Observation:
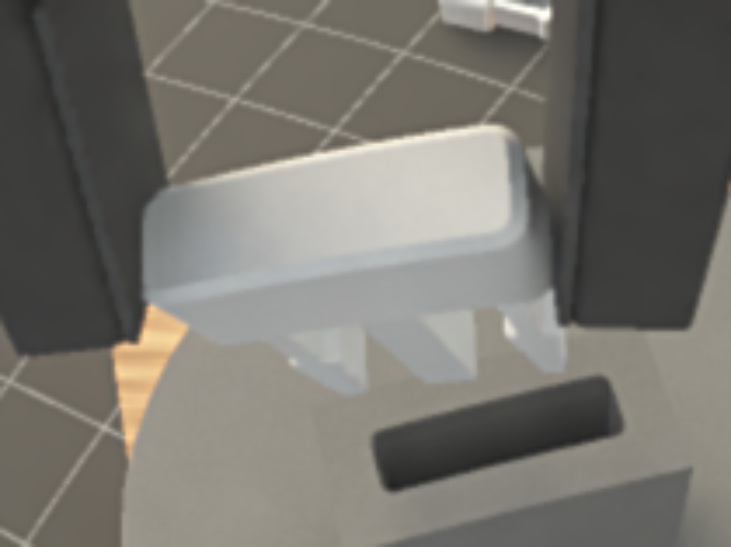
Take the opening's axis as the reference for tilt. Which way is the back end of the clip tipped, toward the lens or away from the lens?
Toward the lens

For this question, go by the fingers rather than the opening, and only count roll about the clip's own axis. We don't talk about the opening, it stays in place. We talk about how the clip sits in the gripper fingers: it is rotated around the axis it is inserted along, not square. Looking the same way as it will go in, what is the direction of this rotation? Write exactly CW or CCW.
CCW

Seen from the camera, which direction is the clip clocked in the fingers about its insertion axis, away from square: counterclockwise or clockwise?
counterclockwise

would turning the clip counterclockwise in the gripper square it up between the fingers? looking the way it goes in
no

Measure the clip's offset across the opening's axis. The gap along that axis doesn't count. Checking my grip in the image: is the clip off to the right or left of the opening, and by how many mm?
Left, 3.3 mm

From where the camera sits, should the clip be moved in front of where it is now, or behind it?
in front

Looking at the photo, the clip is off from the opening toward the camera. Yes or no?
No

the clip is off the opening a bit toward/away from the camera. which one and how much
away, 5.9 mm

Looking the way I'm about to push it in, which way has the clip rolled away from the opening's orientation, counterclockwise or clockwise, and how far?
Clockwise, 14°.

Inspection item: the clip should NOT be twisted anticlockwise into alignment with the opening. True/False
False

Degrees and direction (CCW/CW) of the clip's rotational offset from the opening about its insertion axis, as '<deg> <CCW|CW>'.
14 CW

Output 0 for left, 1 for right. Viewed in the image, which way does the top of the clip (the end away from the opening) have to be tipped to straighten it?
1
